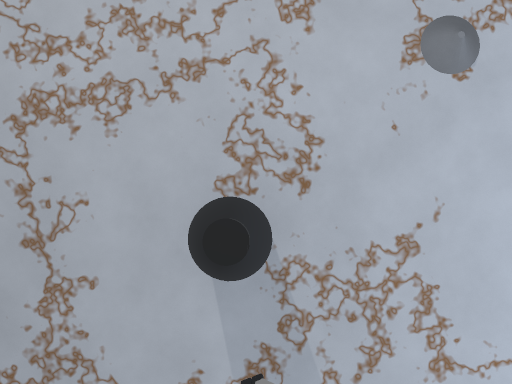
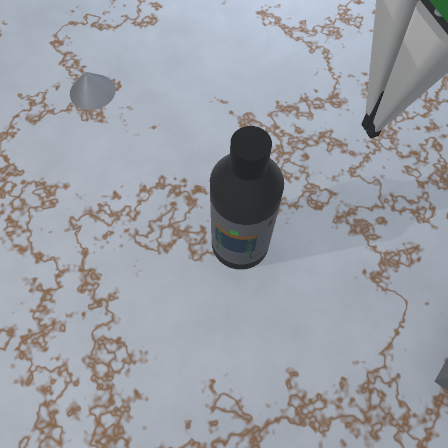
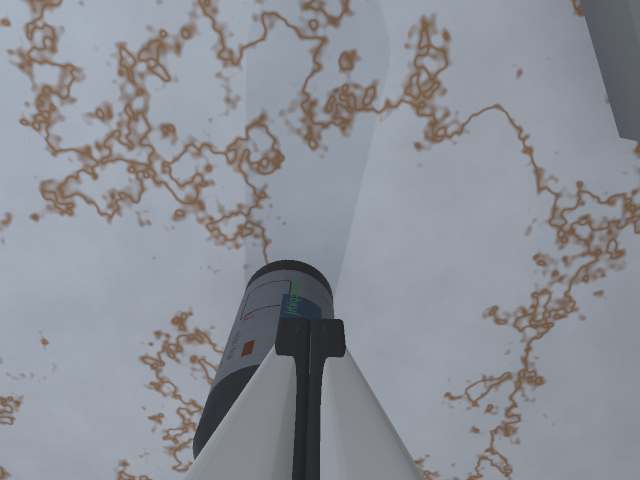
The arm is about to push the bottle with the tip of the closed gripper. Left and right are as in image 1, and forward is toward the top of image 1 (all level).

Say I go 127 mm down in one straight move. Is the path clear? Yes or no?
Yes
